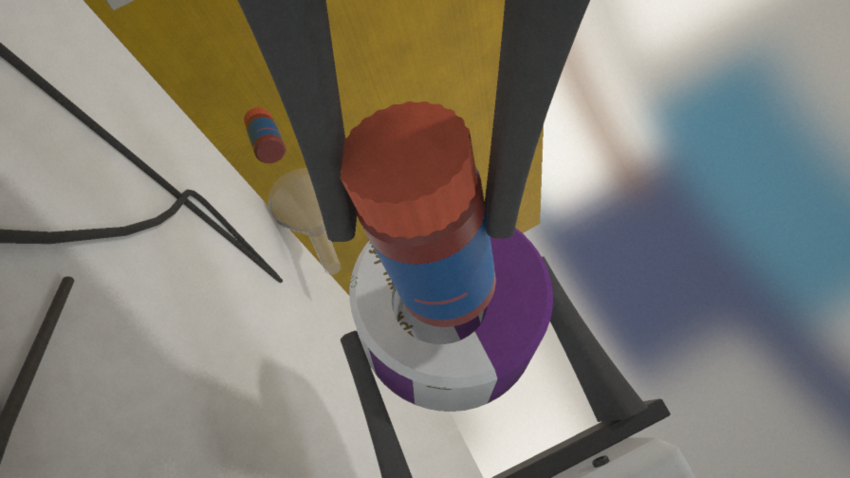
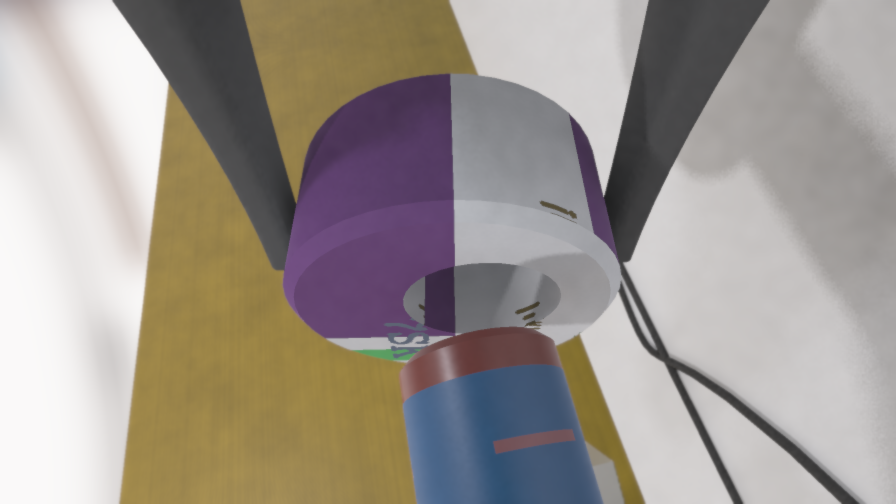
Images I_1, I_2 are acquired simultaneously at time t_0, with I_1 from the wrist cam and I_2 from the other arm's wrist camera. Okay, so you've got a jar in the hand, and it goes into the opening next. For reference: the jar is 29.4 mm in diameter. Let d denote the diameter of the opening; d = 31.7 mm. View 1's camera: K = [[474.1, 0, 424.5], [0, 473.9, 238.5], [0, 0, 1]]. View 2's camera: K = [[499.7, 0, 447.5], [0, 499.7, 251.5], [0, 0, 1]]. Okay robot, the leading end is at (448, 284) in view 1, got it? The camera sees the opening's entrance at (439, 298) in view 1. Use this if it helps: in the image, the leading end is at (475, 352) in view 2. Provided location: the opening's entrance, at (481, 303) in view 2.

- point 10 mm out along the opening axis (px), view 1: (440, 284)
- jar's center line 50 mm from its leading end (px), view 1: (413, 182)
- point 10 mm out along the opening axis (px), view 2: (484, 350)
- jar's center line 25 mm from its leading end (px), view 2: (507, 498)
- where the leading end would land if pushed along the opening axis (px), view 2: (472, 299)
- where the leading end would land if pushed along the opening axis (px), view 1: (446, 300)
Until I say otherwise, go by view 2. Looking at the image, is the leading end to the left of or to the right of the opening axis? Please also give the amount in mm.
left, 1.8 mm
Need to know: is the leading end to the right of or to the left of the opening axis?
left
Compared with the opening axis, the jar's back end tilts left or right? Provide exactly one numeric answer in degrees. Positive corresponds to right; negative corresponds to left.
9.6
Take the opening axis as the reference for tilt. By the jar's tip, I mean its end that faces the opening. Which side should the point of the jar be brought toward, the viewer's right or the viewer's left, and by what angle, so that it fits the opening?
The viewer's right, 9.6°
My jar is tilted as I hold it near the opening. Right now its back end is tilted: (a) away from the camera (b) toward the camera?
a
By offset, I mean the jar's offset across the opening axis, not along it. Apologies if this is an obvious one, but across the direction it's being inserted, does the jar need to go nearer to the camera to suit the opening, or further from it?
further
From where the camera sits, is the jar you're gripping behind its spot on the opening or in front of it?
In front
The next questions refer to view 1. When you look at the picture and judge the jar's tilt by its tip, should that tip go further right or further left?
The tip should go further left.
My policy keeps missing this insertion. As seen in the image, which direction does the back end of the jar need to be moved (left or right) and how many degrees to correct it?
Right, 10.8 degrees
